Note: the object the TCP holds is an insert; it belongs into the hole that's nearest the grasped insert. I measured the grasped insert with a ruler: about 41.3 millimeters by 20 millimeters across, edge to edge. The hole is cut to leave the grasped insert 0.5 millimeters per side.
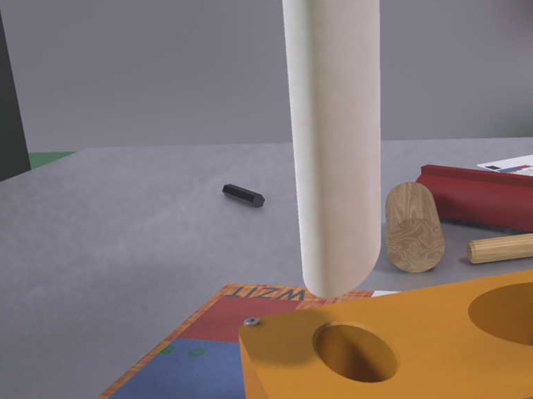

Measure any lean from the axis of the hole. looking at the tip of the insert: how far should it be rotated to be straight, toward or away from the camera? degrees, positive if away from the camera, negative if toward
-15.4°

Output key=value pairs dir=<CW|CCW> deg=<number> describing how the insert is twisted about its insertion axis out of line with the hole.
dir=CW deg=32.3

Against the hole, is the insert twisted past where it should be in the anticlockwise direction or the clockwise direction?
clockwise

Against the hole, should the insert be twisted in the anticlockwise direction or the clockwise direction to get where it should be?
anticlockwise

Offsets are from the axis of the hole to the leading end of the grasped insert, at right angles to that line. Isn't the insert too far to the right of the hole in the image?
No
